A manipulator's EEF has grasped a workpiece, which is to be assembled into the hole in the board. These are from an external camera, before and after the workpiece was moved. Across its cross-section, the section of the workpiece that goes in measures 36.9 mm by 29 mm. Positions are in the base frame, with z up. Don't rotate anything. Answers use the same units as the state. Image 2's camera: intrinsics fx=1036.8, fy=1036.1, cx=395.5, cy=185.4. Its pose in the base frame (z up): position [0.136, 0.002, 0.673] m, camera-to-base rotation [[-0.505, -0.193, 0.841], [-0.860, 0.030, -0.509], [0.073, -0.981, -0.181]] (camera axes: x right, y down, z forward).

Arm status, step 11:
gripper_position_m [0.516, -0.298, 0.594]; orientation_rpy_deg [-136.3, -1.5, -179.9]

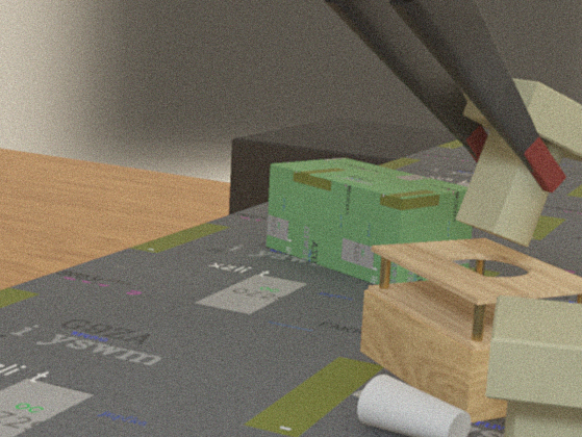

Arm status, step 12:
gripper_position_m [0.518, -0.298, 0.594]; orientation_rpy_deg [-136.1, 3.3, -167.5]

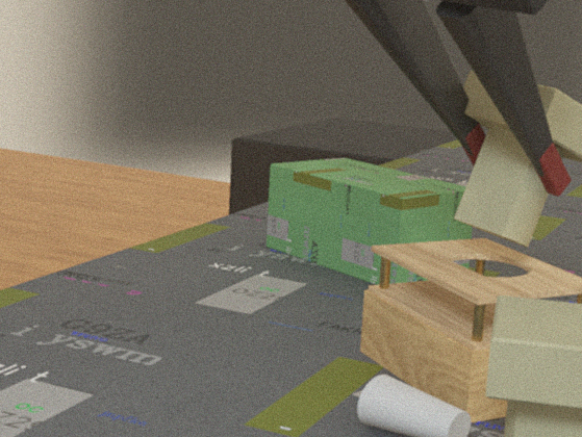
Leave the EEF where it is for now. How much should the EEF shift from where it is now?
[0.000, 0.000, 0.000]
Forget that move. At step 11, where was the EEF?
[0.516, -0.298, 0.594]
